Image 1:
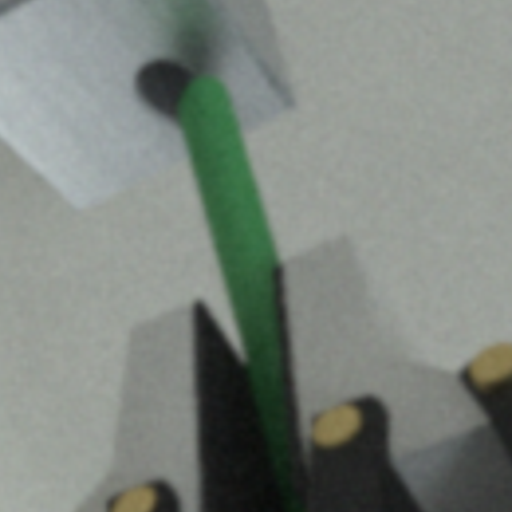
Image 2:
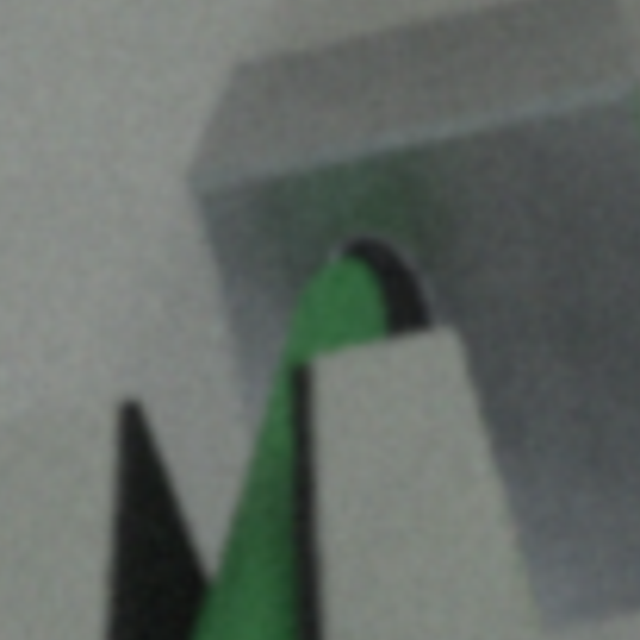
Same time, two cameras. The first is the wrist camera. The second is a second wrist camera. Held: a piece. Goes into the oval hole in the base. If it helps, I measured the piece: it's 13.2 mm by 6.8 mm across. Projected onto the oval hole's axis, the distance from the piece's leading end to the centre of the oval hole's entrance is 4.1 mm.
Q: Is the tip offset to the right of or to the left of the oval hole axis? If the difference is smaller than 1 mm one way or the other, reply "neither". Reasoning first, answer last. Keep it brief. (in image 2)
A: Tip at (334, 346), oval hole at (382, 328)
Gap along the axis ≈ 4.1 mm
Pushed straight in, it lands at (338, 327)
Its miss has a component of 44.5 px to the left
Scale that way ≈ 13.72 px/mm
Offset = 44.5 / 13.72 = 3.2 mm
Answer: Left
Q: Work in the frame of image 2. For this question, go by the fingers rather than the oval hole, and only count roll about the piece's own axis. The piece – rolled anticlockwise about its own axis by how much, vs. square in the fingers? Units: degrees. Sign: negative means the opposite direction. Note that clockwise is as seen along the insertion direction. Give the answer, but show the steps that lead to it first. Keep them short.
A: Across its tip, its midline runs from (288, 337) to (381, 356)
Square in the fingers, that would run from (289, 356) to (380, 337)
So it's rolled about 24° clockwise
Answer: -24
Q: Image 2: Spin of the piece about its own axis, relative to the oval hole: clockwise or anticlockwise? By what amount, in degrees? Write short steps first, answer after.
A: Across its tip, its midline runs from (288, 337) to (381, 356)
Matched to the oval hole, that would run from (289, 356) to (380, 337)
So it's rolled about 24° clockwise
Answer: 24° clockwise
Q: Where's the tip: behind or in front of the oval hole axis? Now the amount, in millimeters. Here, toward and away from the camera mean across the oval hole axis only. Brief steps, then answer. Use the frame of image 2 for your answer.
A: Image 2: tip at (334, 346), oval hole at (382, 328)
Image 1: tip at (205, 112), oval hole at (173, 94)
Let g be the gap along the axis, d the offset away from image 2's camera, and s the offset to the right in image 2
s ≈ -3.2 mm
In image 2 it looks 1.8 mm out along the axis: 0.33 g + 0.94 d + 0.03 s = 1.8
In image 1 it looks 3.0 mm out along the axis: 0.77 g - 0.64 d - 0.05 s = 3.0
Solving: g = 4.2 mm, d = 0.6 mm
Answer: 0.6 mm behind
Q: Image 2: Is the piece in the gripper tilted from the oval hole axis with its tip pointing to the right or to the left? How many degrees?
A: 1° right
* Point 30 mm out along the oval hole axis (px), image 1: (222, 291)
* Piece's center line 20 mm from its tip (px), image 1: (242, 241)
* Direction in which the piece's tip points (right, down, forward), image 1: [-0.20, -0.85, 0.49]
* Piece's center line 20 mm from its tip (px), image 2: (308, 454)
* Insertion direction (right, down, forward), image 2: [0.10, -0.17, 0.98]
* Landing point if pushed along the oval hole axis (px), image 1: (198, 86)
